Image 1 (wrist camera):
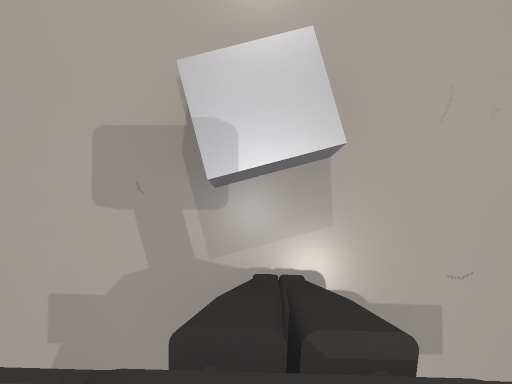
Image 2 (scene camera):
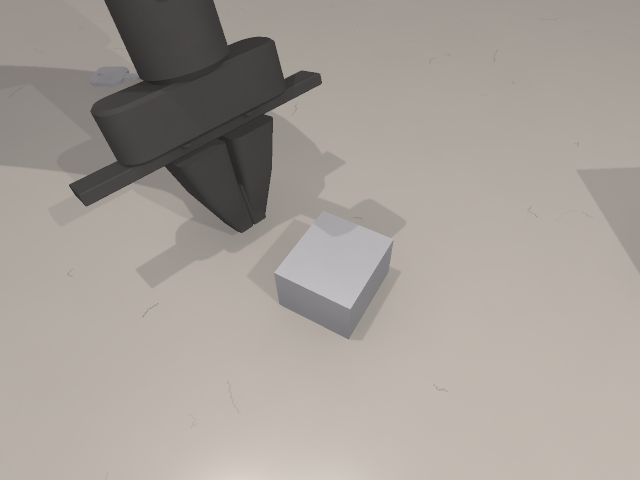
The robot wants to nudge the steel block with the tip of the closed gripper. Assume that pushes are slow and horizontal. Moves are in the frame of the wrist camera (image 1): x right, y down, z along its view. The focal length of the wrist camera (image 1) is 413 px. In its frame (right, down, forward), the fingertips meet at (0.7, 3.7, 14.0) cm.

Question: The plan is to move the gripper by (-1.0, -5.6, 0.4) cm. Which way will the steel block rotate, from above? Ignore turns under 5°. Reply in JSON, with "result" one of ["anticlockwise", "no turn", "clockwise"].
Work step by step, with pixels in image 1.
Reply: The push goes from (277, 299) to (248, 137).
In image 1, it goes mostly up.
The center of mass is at (260, 113). Projected to the push's height, it's at (259, 117).
The push's line passes left of the center of mass.
Pushing up, left of the center of mass, turns it clockwise.
Answer: {"result": "clockwise"}

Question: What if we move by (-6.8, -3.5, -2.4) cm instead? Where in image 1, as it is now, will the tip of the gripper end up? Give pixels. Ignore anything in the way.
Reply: (40, 196)
